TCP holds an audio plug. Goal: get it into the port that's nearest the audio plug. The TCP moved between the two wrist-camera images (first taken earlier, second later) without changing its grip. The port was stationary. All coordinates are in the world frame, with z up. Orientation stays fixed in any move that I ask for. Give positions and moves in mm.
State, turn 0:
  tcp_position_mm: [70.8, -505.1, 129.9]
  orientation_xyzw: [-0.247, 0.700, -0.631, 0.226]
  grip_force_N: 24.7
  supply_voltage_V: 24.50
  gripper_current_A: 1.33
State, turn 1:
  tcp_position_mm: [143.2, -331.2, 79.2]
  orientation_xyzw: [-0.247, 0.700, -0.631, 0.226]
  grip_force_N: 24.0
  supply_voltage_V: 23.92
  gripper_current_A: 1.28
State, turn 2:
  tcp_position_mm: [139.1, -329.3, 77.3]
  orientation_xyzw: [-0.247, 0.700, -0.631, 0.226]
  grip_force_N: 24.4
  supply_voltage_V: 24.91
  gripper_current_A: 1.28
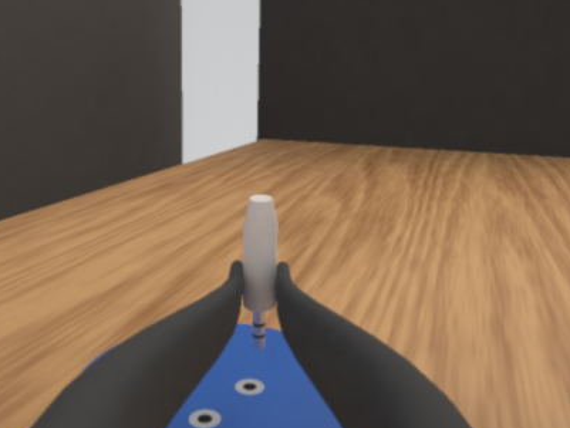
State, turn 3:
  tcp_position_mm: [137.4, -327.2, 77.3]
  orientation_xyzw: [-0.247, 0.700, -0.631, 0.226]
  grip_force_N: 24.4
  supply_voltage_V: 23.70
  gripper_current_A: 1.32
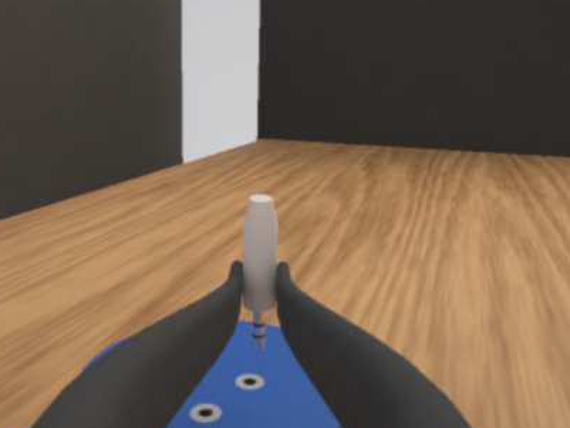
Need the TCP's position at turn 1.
[143.2, -331.2, 79.2]

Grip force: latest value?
24.4 N

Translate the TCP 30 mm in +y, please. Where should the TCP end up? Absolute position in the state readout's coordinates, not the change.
[137.4, -297.2, 77.3]
